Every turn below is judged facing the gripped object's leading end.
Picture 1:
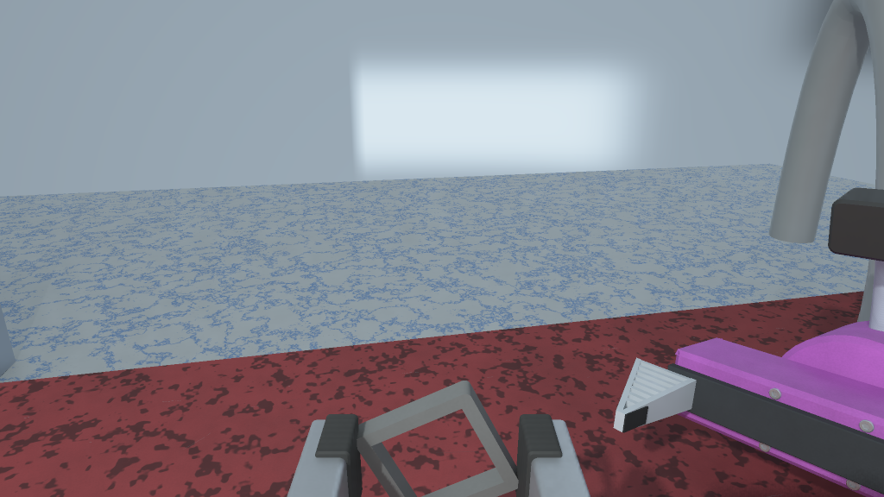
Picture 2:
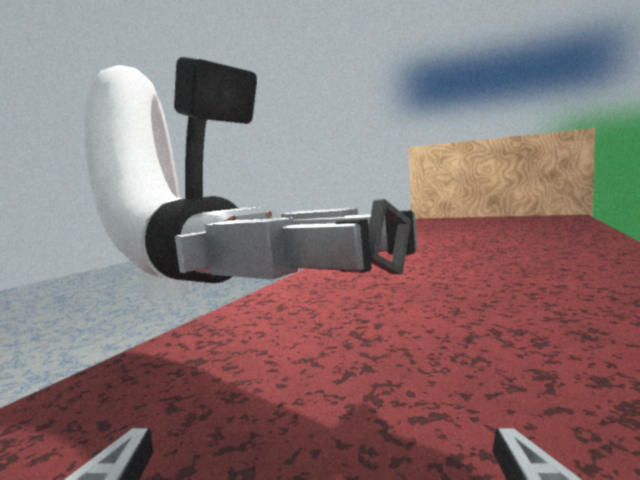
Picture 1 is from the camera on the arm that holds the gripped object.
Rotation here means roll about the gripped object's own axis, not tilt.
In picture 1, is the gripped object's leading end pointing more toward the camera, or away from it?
Away

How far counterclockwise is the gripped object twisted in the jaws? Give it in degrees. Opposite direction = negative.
-26

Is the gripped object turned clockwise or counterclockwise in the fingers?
Clockwise
